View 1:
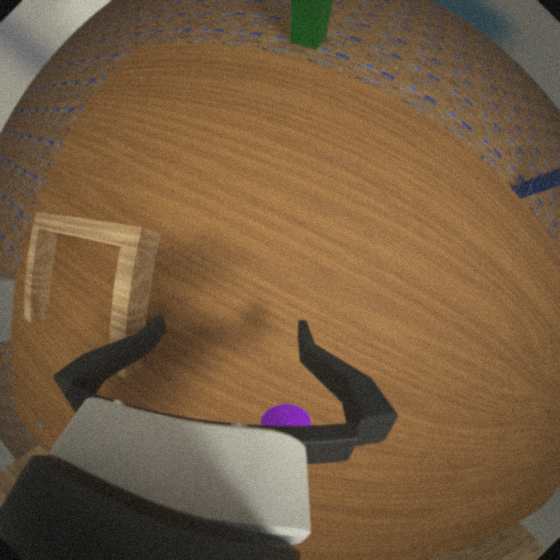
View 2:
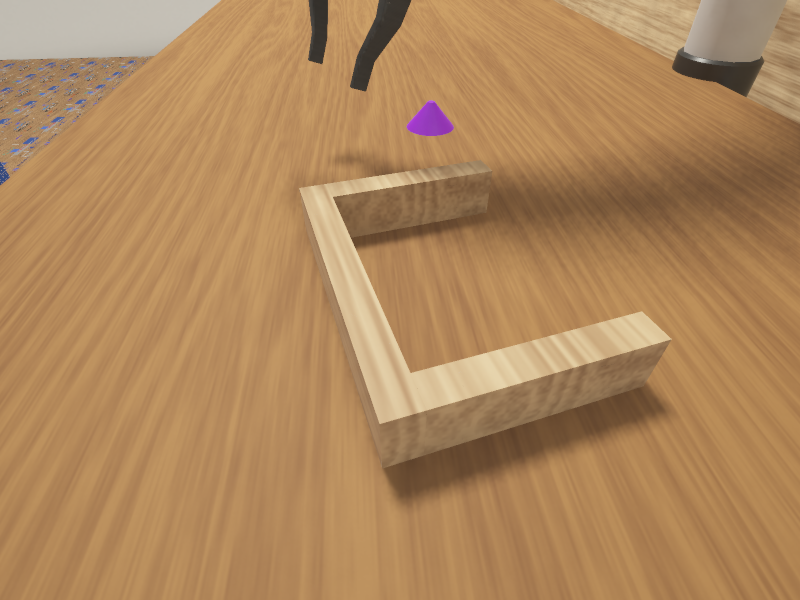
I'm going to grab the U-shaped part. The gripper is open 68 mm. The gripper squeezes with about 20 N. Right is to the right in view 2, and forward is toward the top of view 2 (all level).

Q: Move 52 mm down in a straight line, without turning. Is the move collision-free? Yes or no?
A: Yes
